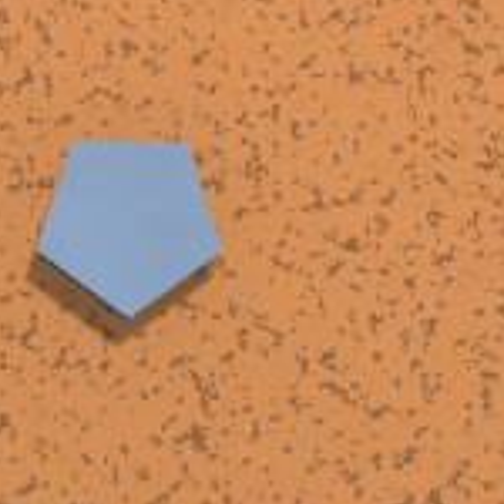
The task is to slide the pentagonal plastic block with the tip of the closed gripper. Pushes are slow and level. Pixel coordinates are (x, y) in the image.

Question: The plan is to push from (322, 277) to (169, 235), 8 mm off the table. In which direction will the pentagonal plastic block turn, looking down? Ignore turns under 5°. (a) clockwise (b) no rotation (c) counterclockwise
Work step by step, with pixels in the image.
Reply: In the image, it goes mostly left.
The center of mass is at (127, 223).
The push's line passes through the center of mass.
Pushing left, through the center of mass, slides it with almost no turn.
Answer: b
